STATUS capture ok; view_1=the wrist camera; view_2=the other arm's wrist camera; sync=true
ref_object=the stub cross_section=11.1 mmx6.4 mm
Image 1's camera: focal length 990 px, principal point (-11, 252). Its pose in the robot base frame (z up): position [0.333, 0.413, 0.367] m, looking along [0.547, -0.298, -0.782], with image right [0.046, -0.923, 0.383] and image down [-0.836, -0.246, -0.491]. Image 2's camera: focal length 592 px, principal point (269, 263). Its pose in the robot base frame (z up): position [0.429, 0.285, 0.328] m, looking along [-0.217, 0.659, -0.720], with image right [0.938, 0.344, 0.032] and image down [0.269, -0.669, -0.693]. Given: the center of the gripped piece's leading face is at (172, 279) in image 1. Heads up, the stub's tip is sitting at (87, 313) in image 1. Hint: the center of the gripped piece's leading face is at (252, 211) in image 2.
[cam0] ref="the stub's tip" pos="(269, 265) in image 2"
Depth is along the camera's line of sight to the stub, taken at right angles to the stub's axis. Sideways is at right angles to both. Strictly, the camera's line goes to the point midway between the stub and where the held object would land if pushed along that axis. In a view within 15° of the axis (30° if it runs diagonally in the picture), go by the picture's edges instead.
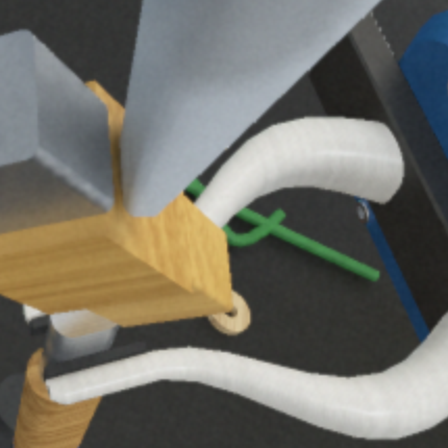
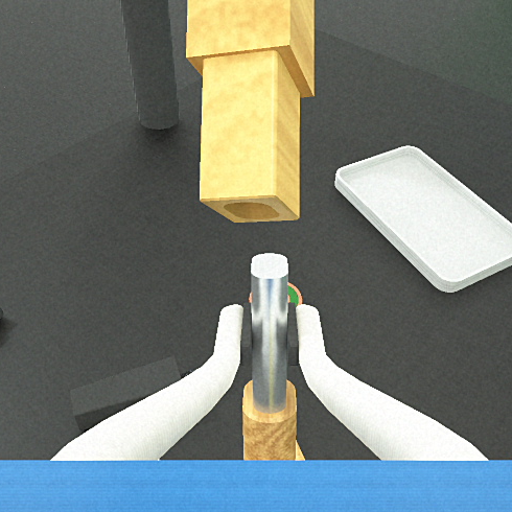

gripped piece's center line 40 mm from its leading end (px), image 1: (45, 196)
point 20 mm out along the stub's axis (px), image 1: (104, 259)
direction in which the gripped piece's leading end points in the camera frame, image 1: [0.48, 0.24, 0.84]
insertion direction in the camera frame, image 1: [-0.02, 0.41, 0.91]
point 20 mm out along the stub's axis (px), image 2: (269, 153)
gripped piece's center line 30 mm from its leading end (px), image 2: (255, 26)
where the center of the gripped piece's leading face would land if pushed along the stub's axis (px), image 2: (253, 289)
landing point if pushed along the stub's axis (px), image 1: (155, 313)

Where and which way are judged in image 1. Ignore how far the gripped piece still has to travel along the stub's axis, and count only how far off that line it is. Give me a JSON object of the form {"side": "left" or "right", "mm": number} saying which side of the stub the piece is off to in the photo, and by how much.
{"side": "right", "mm": 9.3}

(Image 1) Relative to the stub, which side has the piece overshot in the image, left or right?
Right

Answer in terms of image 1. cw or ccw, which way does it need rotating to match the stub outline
ccw

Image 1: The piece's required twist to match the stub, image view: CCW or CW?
CCW

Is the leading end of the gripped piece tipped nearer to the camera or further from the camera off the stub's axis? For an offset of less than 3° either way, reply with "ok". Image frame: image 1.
further

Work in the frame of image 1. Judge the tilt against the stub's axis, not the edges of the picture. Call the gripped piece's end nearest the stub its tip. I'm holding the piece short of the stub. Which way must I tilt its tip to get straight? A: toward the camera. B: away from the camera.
A

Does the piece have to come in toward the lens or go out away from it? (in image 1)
in

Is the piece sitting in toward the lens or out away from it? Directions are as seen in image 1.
out

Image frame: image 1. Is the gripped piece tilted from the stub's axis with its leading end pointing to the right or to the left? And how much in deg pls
right, 24°

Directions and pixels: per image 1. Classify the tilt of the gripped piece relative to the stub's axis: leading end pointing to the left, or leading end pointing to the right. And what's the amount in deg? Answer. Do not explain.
right, 24°

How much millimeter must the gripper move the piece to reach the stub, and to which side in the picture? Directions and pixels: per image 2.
2.8 mm to the right

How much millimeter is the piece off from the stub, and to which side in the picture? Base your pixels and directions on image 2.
2.8 mm to the left
